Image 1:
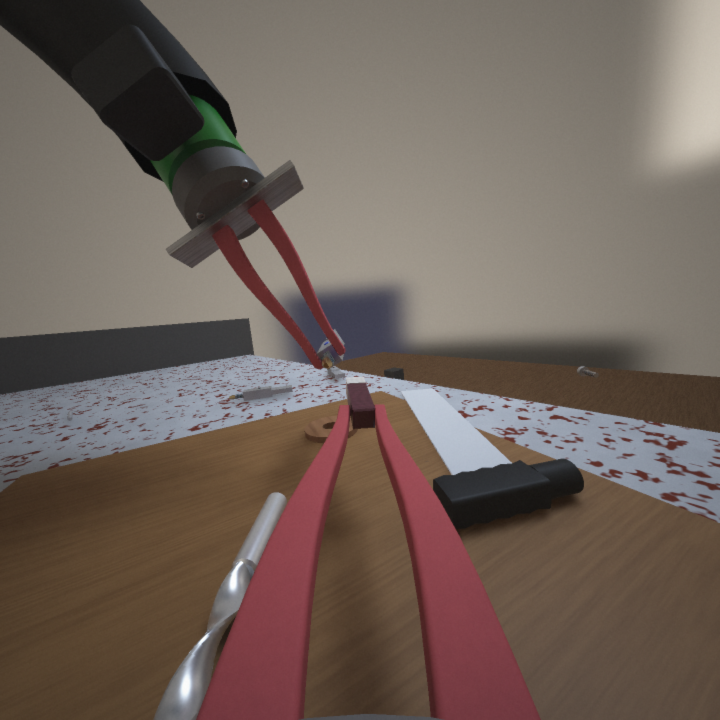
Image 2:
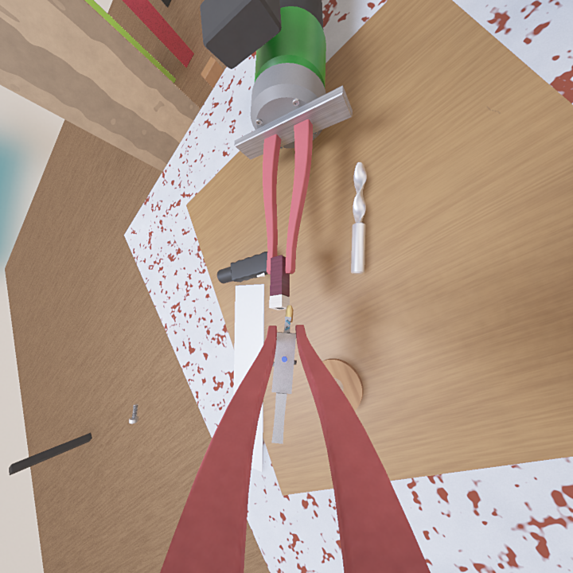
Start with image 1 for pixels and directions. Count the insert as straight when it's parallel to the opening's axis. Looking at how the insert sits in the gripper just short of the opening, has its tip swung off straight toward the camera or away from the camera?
Its tip has swung 4° toward the camera.
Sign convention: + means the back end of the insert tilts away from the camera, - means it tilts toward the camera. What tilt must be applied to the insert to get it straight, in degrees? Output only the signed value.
-4
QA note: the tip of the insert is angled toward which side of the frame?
Left
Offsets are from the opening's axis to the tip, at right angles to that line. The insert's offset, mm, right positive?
-14.3 mm
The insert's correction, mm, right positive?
14.3 mm
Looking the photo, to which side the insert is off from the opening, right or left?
Left
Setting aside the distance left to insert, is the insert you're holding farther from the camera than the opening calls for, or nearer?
Nearer
